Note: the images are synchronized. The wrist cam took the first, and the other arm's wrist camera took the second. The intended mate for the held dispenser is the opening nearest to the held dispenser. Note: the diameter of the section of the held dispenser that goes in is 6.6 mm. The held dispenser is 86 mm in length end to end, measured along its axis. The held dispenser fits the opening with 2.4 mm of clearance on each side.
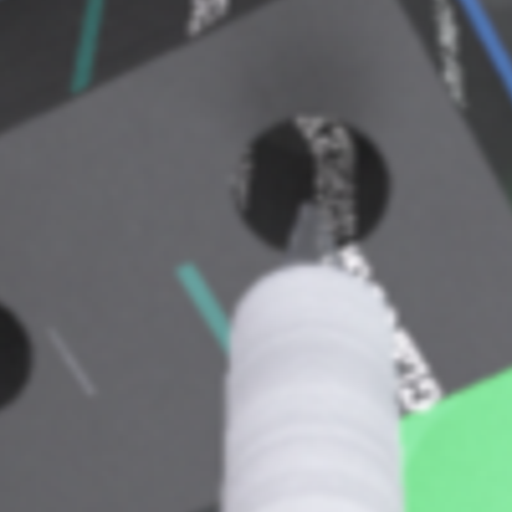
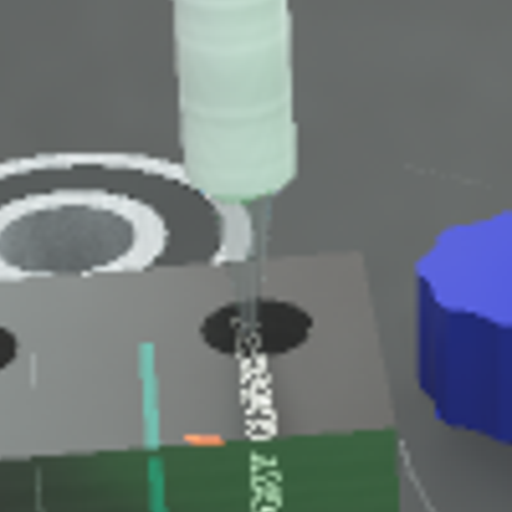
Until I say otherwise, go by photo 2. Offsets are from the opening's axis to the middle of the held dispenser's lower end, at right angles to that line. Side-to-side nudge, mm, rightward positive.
0.8 mm

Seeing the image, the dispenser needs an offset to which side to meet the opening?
The right

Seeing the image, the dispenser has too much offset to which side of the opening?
The left

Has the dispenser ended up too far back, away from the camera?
No

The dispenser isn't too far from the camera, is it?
No, it isn't.

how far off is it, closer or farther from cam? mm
closer, 1.5 mm
